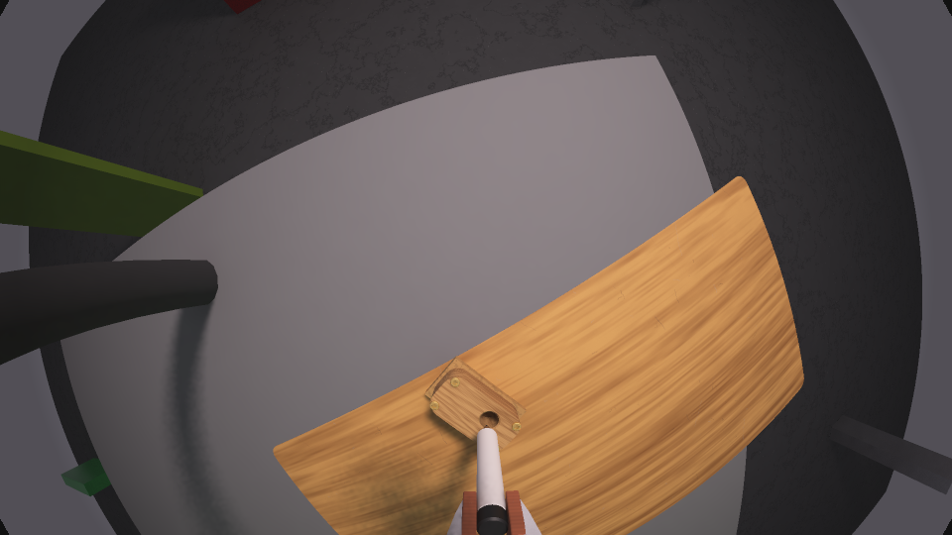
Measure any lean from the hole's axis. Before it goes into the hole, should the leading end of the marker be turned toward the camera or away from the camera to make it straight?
toward

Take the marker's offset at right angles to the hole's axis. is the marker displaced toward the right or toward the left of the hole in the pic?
toward the left
